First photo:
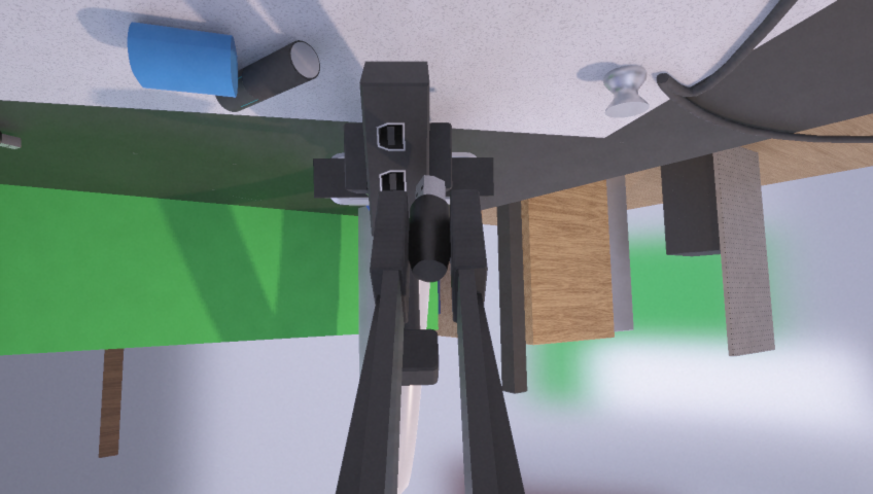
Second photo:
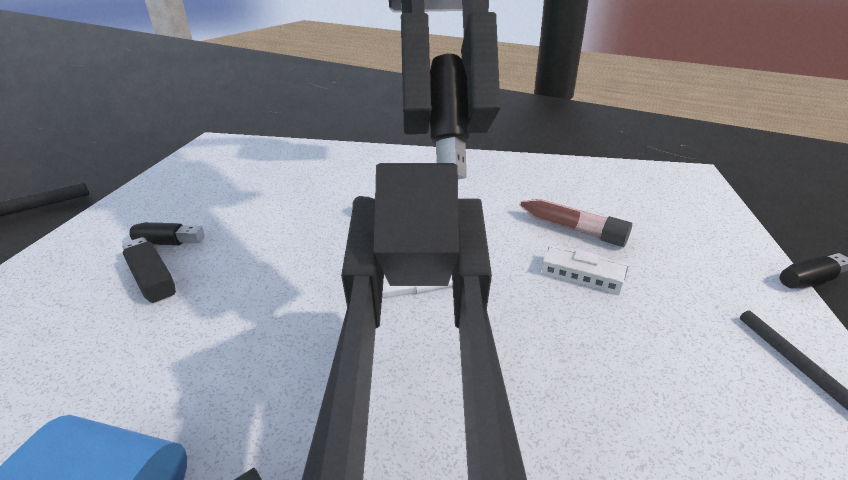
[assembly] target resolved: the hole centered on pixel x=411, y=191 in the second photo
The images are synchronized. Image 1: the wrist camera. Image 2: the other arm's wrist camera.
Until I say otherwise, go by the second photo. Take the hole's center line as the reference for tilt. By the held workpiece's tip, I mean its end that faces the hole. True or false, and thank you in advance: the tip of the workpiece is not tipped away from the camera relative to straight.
False
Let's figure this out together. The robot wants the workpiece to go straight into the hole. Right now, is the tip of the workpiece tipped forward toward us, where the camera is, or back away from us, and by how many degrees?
Back away from us, 9 degrees.
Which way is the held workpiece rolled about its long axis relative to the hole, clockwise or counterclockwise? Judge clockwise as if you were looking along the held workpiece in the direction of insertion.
clockwise
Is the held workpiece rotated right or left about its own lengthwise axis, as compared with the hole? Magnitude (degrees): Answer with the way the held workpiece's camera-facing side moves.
left, 30 degrees
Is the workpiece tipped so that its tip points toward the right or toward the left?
Its tip points toward the right.
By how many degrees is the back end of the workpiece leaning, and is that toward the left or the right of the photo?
2°, toward the left.
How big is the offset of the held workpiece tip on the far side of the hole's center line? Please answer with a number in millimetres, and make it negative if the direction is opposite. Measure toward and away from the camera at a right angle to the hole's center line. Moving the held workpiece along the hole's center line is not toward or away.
2.4
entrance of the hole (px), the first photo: x=392, y=183
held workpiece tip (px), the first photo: x=429, y=184
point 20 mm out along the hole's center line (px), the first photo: x=391, y=213
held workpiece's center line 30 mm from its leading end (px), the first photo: x=429, y=248
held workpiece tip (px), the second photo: x=451, y=177
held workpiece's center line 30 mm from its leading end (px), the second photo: x=448, y=86
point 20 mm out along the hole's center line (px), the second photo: x=412, y=133
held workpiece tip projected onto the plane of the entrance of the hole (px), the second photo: x=451, y=194
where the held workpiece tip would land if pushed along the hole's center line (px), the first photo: x=428, y=177
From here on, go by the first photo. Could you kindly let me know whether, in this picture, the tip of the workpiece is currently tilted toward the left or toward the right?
The tip is tilted toward the right.
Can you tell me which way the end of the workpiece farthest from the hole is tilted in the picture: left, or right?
Left
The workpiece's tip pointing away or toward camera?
toward
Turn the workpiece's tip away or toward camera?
away
